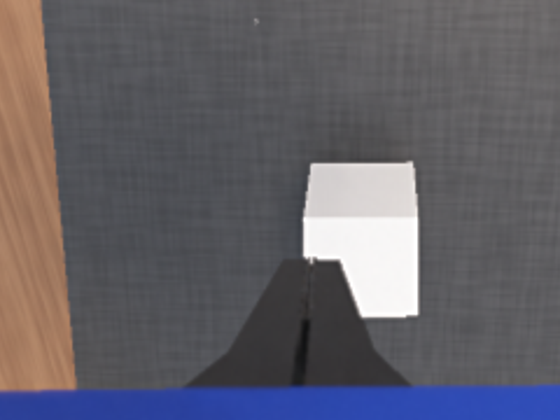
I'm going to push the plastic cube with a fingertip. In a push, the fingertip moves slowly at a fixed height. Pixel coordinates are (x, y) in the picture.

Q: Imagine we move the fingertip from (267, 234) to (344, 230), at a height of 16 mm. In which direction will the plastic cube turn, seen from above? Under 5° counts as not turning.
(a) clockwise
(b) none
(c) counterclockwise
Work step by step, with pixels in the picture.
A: In the picture, it goes mostly right.
The center of mass is at (362, 236). Projected to the push's height, it's at (362, 229).
The push's line passes through the center of mass.
Pushing right, through the center of mass, slides it with almost no turn.
Answer: b
